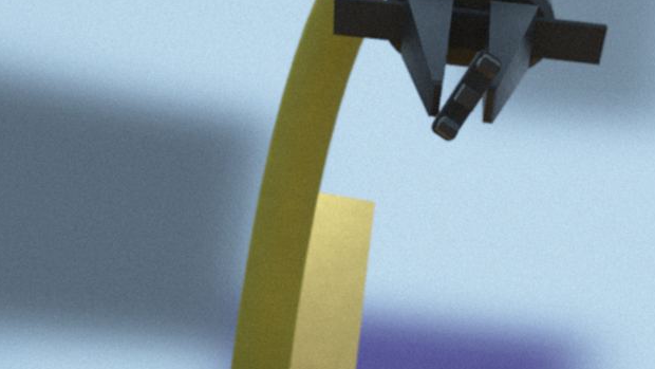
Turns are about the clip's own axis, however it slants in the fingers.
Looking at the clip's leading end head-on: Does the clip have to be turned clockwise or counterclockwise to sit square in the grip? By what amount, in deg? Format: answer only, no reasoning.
counterclockwise, 27°
